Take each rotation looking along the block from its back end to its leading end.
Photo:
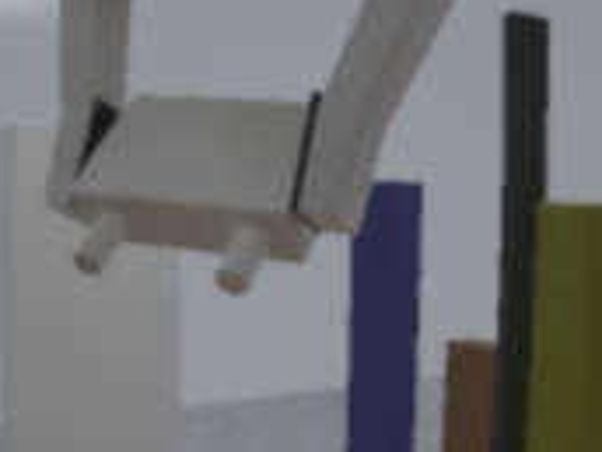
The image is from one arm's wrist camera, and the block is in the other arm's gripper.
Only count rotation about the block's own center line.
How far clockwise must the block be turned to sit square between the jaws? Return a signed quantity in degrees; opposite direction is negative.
5.8
